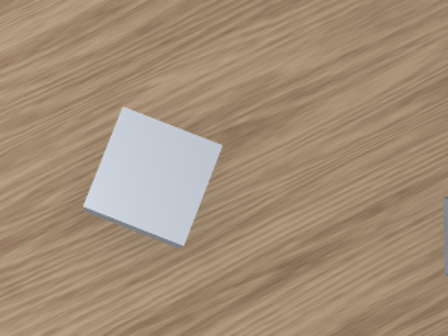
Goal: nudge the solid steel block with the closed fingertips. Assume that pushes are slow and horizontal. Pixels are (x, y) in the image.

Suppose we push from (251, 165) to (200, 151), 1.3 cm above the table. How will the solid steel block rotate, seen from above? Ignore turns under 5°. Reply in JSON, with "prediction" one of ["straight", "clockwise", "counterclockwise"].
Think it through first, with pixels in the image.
In the image, it goes mostly left.
The center of mass is at (151, 179).
The push's line passes above the center of mass.
Pushing left, above the center of mass, turns it counterclockwise.
Answer: {"prediction": "counterclockwise"}
